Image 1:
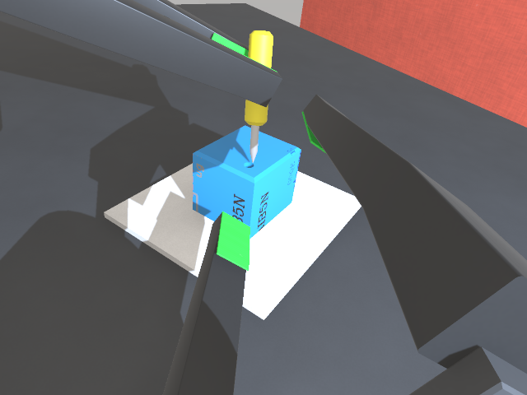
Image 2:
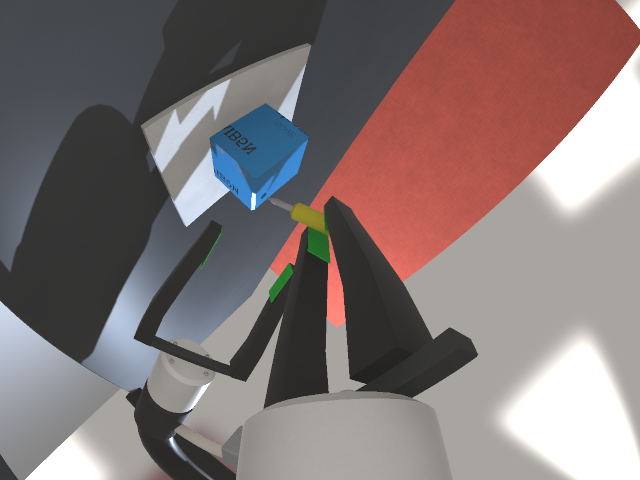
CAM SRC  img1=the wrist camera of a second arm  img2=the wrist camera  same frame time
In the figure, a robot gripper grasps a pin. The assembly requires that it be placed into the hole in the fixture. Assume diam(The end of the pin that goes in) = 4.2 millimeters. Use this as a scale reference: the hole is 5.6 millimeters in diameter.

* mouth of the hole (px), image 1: (248, 165)
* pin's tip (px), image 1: (252, 162)
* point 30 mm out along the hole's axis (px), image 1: (253, 114)
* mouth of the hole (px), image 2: (263, 195)
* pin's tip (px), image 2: (266, 197)
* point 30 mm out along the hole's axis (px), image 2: (296, 224)
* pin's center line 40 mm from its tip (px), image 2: (319, 221)
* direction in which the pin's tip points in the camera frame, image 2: [-0.90, -0.42, 0.13]
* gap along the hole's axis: 1.9 mm
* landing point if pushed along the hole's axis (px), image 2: (264, 195)
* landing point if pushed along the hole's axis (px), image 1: (252, 165)
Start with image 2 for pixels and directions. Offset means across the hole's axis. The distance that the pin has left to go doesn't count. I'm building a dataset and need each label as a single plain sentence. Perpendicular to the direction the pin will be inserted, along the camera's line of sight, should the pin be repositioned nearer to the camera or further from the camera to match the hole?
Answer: It should be repositioned nearer to the camera.
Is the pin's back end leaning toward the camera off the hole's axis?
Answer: yes
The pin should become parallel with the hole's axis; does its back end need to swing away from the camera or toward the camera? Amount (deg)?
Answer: away, 5°
